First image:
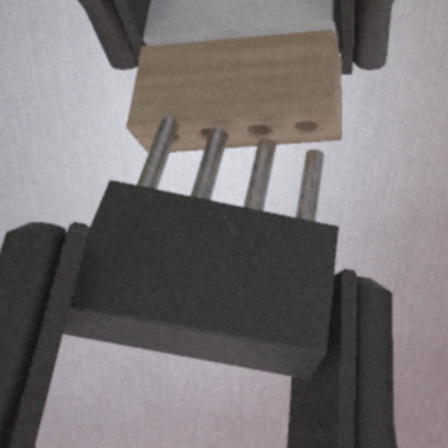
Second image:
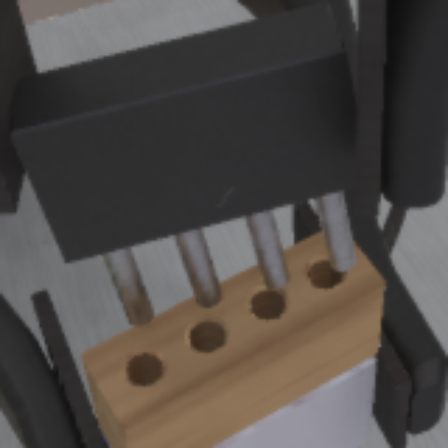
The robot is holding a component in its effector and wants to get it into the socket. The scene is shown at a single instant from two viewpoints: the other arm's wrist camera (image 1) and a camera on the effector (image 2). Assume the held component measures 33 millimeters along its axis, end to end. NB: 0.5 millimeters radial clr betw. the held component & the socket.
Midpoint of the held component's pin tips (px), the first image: (243, 139)
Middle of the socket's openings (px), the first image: (235, 133)
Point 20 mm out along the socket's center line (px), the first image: (225, 253)
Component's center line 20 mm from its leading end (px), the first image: (215, 250)
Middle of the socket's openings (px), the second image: (237, 318)
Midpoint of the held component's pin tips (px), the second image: (243, 288)
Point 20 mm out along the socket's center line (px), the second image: (231, 215)
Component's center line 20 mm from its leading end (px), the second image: (204, 162)
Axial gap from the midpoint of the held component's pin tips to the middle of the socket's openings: 2.2 mm
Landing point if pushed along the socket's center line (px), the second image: (243, 298)
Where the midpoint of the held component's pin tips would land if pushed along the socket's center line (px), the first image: (244, 127)
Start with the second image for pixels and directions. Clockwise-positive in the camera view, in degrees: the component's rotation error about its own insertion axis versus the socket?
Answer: 20.1°
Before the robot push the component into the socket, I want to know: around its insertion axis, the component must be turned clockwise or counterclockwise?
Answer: Counterclockwise
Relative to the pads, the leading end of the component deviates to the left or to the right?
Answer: Right
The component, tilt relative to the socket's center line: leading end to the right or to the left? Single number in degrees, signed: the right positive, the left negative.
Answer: 9.4
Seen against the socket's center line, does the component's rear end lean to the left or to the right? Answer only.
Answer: Left
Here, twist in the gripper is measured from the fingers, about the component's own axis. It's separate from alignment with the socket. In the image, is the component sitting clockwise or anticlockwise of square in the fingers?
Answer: anticlockwise
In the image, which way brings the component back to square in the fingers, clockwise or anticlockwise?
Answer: clockwise
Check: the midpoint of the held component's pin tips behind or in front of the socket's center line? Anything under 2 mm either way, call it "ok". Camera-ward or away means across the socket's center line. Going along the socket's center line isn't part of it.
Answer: Behind
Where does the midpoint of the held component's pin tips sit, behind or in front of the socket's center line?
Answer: Behind
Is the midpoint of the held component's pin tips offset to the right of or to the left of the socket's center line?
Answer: Right
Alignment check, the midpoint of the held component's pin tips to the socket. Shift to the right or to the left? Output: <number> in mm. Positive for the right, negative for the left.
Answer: -0.8
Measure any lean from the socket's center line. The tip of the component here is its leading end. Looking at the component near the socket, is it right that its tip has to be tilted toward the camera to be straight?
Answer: No
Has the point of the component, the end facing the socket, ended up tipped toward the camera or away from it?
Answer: Toward the camera
